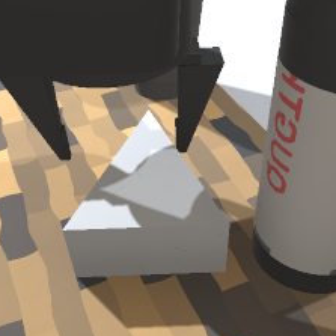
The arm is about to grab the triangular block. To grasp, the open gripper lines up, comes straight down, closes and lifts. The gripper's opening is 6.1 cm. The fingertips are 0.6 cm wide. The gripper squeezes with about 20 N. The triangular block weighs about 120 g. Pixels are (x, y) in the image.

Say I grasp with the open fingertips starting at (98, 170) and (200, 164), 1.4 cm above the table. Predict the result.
It's held firmly, and lifts cleanly.
